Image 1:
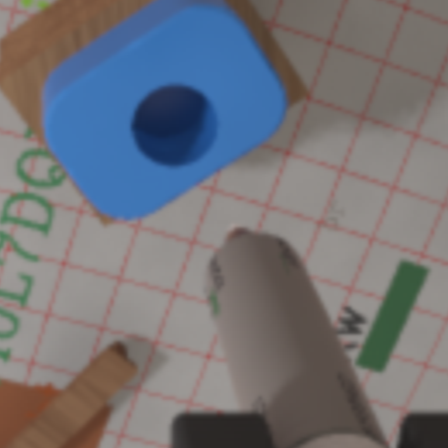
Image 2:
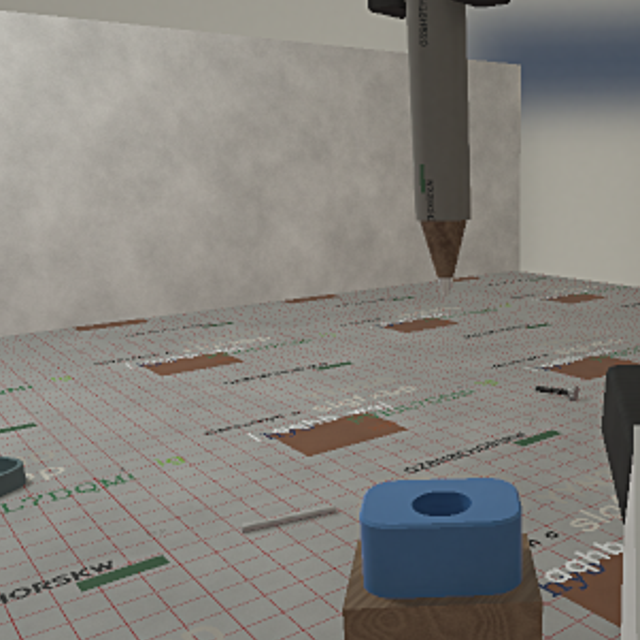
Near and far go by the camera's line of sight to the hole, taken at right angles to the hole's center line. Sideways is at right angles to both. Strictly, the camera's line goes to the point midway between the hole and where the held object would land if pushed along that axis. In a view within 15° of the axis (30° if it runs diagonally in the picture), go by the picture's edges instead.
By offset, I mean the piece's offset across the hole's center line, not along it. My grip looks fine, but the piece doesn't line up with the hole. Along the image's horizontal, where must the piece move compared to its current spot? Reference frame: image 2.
To the left of it.
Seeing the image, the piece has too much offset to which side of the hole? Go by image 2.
The right
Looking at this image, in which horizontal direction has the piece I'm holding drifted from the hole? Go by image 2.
To the right.
